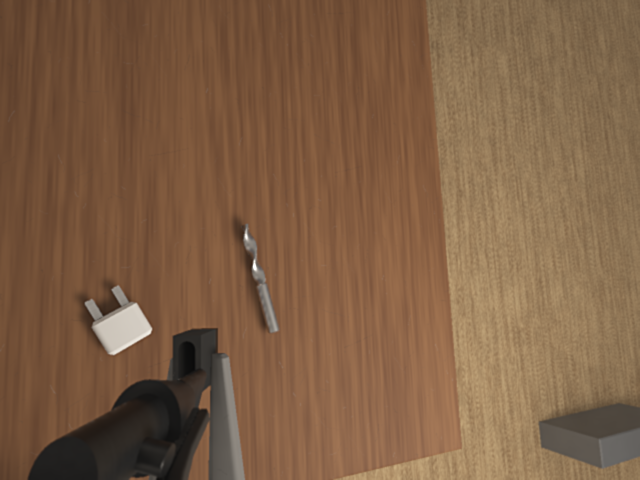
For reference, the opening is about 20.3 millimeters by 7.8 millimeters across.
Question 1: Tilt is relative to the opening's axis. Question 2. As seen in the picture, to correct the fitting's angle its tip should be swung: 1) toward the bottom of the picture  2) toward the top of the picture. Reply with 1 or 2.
2
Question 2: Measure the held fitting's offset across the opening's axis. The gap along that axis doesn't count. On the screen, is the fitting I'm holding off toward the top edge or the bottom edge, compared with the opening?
bottom
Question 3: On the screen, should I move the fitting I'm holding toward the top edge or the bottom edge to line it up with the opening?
top
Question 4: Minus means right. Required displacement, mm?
9.6 mm
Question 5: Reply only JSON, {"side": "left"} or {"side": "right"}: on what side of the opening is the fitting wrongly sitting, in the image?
{"side": "right"}
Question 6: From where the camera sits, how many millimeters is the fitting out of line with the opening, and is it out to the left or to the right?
9.6 mm, to the right
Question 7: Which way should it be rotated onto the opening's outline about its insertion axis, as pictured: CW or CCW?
CCW
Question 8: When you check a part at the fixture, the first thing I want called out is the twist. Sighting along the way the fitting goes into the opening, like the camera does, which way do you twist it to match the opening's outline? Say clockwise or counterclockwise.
counterclockwise
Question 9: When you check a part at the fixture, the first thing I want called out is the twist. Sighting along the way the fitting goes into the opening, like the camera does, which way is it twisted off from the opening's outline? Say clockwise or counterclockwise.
clockwise
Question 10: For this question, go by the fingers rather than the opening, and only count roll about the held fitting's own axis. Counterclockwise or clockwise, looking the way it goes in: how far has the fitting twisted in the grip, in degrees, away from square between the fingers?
clockwise, 14.3 degrees
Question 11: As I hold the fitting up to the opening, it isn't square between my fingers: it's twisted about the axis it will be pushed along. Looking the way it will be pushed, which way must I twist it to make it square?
Counterclockwise
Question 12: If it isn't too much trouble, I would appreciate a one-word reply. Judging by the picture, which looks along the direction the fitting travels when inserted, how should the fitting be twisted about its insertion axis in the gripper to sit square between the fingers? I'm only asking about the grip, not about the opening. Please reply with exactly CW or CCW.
CCW
